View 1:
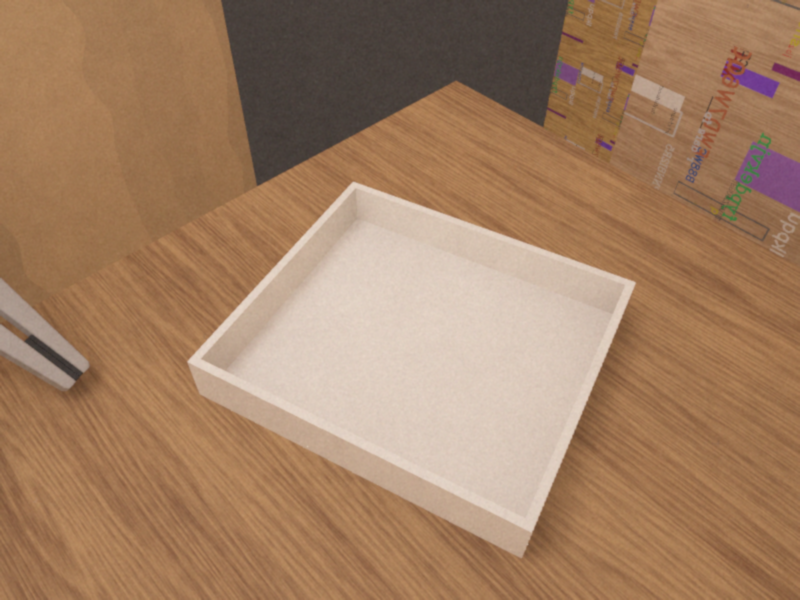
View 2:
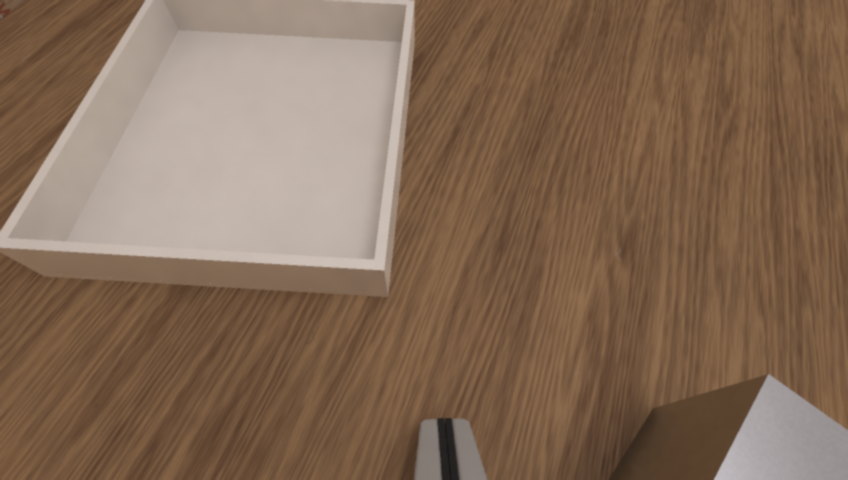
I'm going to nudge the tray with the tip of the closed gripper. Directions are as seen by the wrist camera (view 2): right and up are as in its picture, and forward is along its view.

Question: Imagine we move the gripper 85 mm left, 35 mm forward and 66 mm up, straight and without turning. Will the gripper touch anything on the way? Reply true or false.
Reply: true
